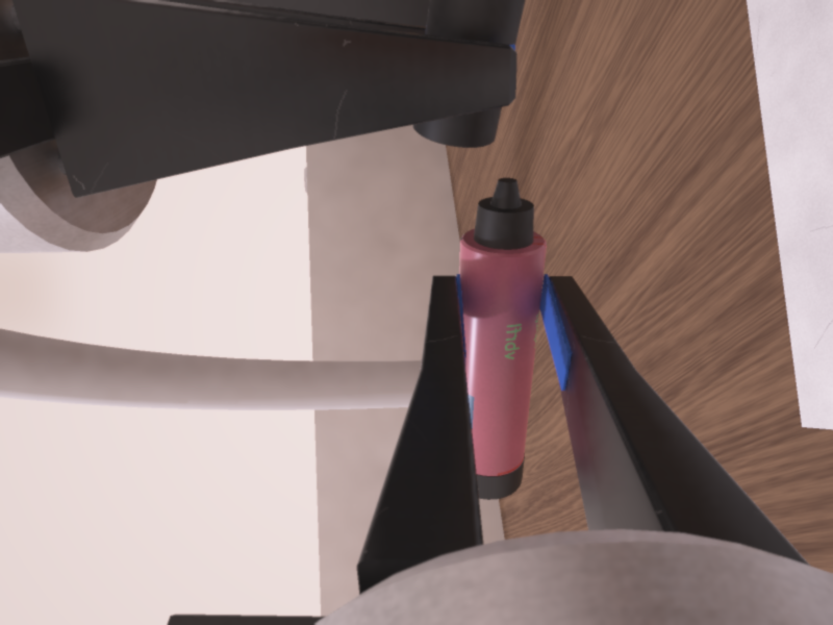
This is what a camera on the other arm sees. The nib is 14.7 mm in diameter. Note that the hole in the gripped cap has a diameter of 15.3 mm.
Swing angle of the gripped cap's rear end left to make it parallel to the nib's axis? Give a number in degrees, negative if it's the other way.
9

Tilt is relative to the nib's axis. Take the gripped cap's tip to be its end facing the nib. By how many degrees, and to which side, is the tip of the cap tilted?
9° to the left

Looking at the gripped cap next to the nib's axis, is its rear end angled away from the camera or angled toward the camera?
toward

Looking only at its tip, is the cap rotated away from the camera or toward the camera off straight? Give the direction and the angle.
Away from the camera, 7°

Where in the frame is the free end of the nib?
(507, 180)

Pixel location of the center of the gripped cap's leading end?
(453, 132)

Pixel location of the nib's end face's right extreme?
(517, 180)

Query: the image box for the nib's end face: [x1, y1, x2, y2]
[498, 177, 517, 182]

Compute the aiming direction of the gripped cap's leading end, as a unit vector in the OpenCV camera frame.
[-0.14, 0.81, 0.58]

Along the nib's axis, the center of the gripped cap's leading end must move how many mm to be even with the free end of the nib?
10.8 mm

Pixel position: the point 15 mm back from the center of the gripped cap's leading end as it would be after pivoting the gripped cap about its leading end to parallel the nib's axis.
(455, 61)

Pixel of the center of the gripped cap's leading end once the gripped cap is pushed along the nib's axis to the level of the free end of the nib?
(452, 179)
